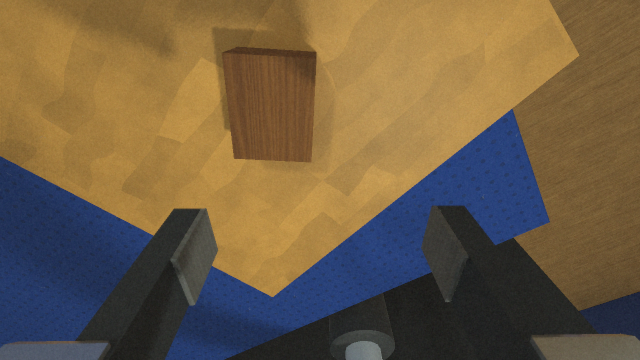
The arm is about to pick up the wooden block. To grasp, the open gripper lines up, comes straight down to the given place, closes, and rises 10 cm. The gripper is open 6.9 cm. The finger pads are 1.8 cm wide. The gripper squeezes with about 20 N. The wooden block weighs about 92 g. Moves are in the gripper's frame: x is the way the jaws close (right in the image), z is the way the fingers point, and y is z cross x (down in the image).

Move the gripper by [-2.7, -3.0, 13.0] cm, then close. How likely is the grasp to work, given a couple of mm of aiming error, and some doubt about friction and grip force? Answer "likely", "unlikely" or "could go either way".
likely

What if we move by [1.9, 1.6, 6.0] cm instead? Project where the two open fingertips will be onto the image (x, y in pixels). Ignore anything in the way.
[291, 177] and [417, 176]

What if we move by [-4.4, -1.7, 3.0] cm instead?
[115, 143] and [293, 141]

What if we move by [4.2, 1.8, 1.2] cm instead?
[337, 243] and [510, 241]

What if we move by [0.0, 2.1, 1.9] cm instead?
[238, 238] and [400, 236]

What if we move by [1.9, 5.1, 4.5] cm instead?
[291, 244] and [413, 242]

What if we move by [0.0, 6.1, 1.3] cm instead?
[248, 308] and [391, 307]

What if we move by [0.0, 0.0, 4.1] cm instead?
[242, 169] and [394, 167]

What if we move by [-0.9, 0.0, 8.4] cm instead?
[245, 133] and [362, 132]
